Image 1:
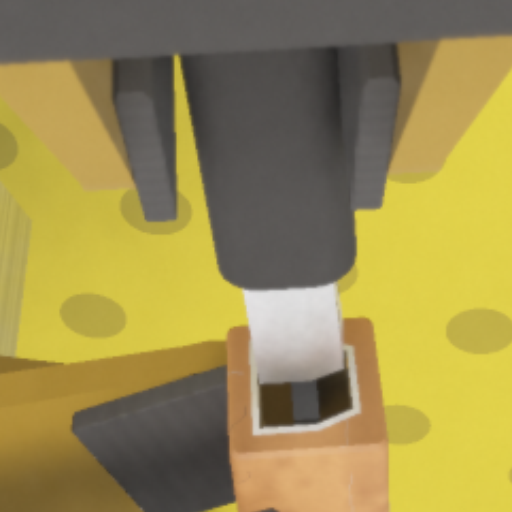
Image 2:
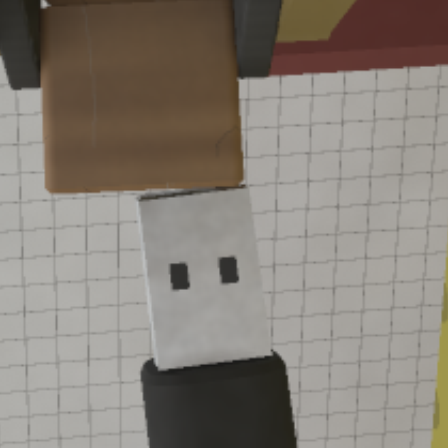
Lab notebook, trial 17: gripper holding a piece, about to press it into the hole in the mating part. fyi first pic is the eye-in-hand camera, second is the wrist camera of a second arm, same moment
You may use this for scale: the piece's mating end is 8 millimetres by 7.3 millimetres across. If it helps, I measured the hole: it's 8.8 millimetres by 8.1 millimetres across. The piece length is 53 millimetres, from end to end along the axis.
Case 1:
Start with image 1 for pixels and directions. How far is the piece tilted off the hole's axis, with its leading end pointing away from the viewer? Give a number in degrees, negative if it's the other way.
-4
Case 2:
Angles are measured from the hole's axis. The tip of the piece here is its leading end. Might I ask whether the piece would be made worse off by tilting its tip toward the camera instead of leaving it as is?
Yes
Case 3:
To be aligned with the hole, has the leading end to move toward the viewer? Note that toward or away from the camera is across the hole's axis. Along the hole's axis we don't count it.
Yes
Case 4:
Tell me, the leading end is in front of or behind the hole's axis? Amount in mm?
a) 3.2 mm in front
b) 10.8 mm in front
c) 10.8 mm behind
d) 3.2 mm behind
d
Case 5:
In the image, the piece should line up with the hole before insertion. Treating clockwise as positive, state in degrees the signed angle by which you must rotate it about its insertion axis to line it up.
-4°
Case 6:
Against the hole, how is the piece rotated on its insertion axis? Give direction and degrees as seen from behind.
Clockwise 4°
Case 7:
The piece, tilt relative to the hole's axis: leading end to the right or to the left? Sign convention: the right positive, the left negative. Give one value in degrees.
3
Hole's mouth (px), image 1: (303, 382)
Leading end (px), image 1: (302, 347)
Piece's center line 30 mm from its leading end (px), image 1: (262, 75)
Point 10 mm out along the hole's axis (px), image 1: (298, 306)
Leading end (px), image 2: (188, 189)
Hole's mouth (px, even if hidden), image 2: (144, 183)
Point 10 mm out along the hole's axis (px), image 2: (151, 324)
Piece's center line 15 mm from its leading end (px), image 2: (215, 402)
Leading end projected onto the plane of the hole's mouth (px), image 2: (188, 181)
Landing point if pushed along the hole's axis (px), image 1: (302, 352)
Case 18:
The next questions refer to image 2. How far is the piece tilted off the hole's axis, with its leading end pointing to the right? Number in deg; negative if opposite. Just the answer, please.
-4
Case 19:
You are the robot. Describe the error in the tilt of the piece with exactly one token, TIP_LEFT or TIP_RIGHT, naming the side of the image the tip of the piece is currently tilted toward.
TIP_LEFT
